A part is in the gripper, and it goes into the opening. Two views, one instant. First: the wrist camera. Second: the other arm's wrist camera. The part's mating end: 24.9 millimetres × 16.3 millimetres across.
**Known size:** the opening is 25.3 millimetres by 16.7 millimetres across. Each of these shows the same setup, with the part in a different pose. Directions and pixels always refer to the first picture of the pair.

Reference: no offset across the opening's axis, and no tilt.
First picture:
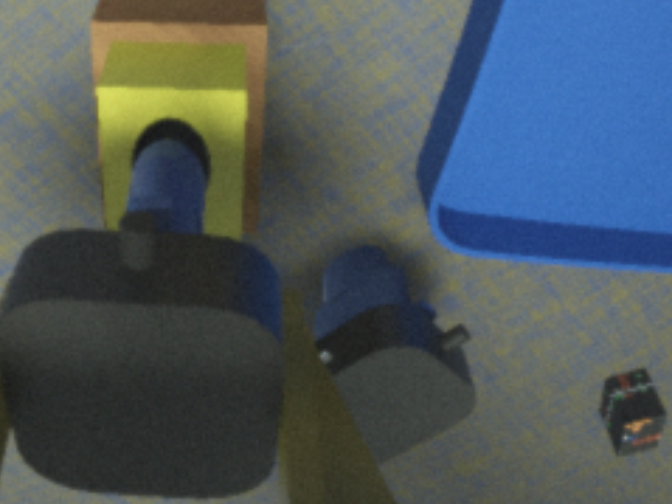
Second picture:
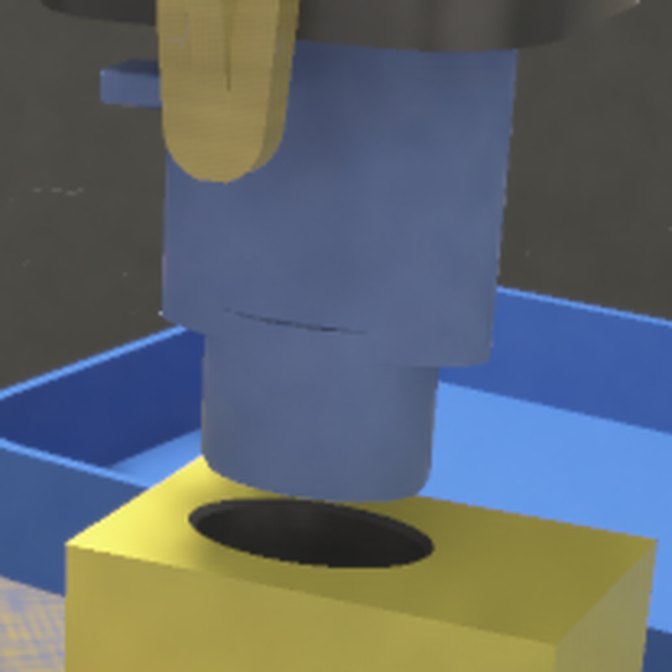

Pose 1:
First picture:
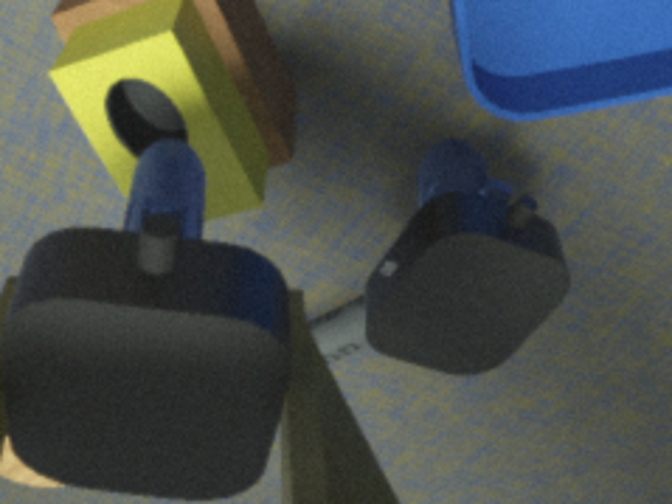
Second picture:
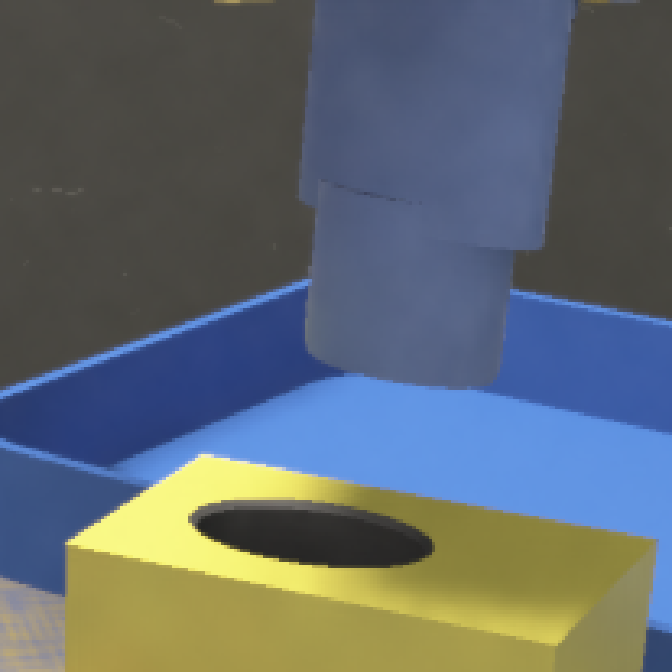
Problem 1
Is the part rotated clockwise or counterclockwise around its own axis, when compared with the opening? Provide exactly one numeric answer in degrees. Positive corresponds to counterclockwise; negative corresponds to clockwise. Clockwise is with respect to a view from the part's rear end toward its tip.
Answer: -31
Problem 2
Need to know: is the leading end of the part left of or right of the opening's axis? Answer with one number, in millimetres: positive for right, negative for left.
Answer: 9
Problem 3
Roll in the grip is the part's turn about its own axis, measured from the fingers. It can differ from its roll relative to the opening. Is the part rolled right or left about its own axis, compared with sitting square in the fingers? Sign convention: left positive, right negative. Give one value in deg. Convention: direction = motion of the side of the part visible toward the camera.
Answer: -6

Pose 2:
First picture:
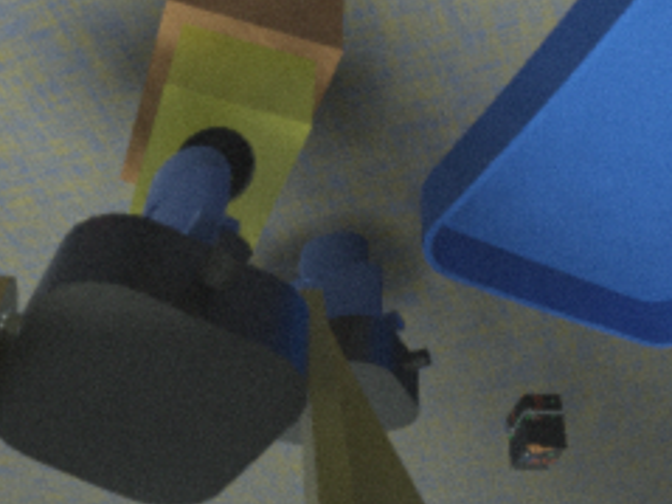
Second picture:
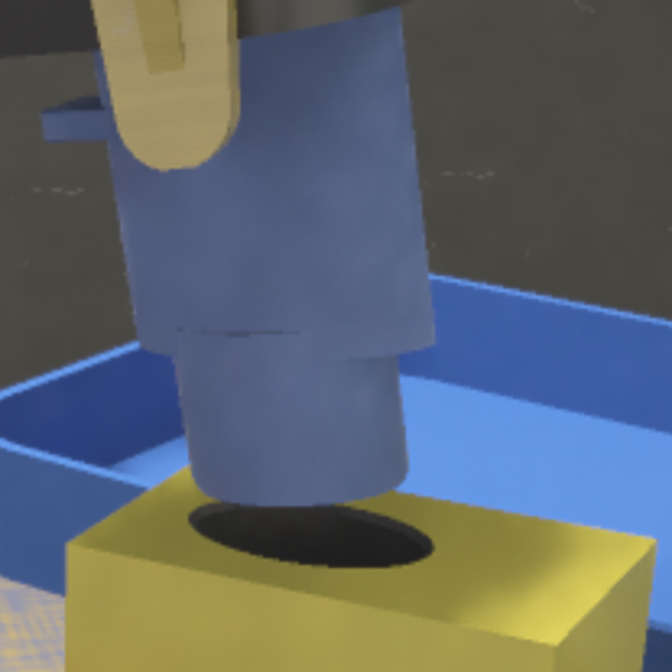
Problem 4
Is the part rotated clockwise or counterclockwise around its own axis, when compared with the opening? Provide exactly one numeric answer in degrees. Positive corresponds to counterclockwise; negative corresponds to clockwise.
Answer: -11
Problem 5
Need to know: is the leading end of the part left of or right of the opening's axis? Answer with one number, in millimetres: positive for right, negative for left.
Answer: -4
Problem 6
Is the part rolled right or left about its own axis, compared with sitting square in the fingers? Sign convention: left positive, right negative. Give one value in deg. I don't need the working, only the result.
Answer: -26

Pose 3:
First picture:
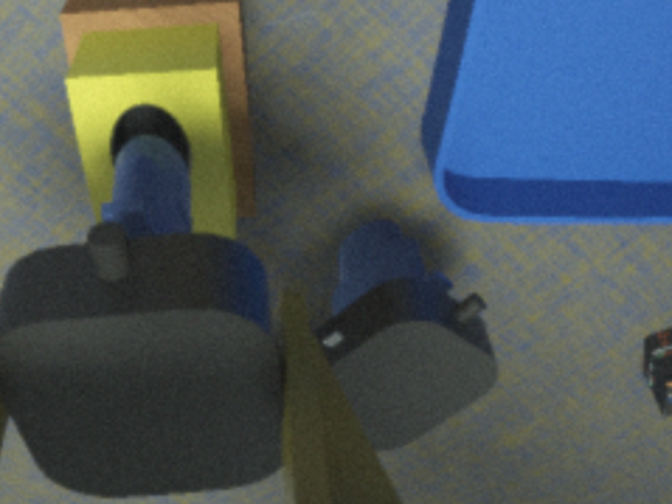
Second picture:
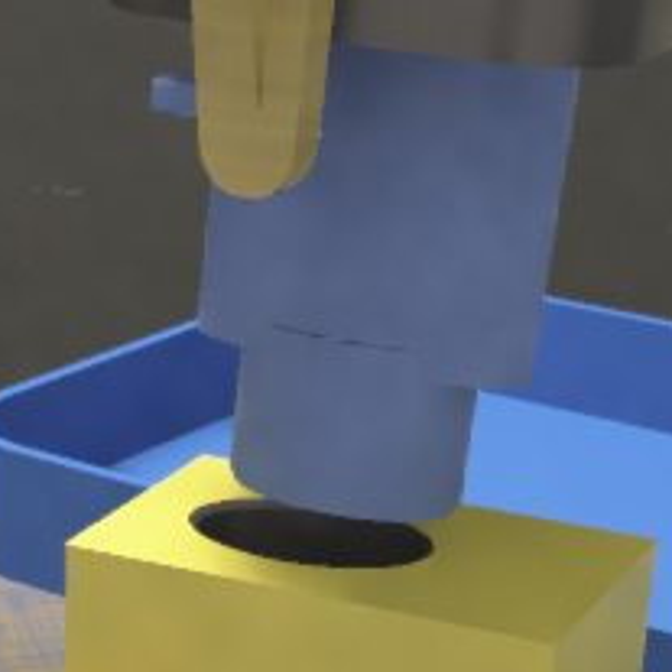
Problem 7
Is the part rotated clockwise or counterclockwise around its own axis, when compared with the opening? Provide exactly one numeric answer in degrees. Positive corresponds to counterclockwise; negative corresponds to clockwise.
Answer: 3
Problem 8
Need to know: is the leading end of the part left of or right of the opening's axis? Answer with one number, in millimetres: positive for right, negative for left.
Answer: 1
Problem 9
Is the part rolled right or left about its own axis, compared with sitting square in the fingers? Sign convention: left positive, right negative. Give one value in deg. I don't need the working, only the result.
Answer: 9

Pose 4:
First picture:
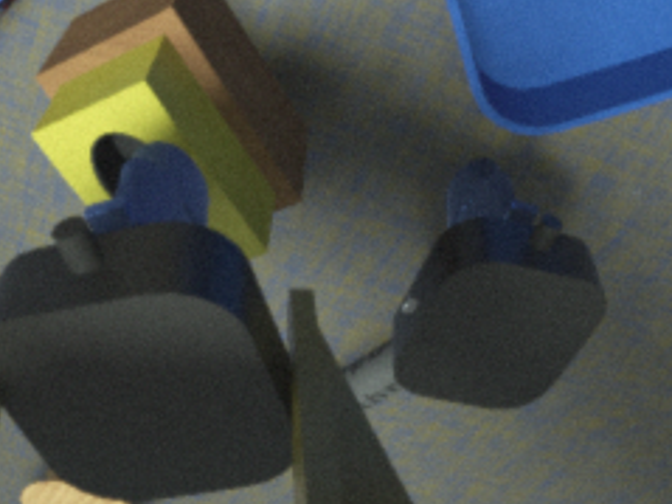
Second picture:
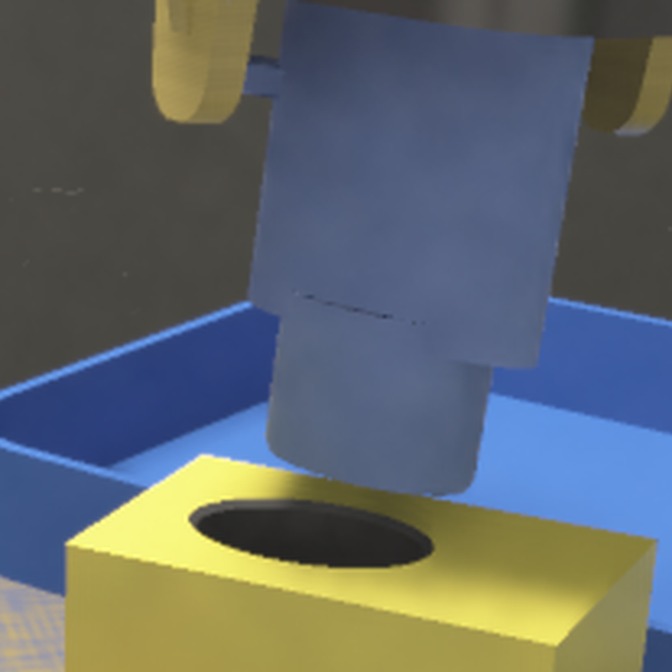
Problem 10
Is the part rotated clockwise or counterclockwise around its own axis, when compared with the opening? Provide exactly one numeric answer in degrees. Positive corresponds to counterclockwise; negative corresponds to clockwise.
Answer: -13
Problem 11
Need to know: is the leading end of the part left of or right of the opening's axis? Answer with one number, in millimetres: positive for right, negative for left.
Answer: 8
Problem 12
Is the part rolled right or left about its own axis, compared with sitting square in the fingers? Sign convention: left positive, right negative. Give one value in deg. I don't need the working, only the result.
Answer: 19
